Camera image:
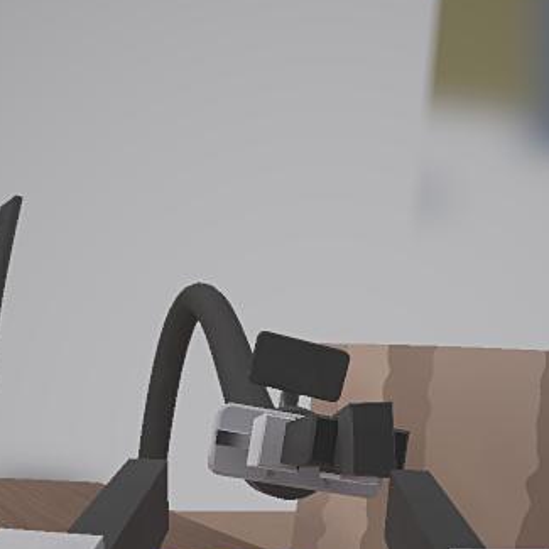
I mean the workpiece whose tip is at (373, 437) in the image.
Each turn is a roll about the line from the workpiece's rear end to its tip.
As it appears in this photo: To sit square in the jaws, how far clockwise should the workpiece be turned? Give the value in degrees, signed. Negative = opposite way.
12.0
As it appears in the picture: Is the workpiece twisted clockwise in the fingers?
No
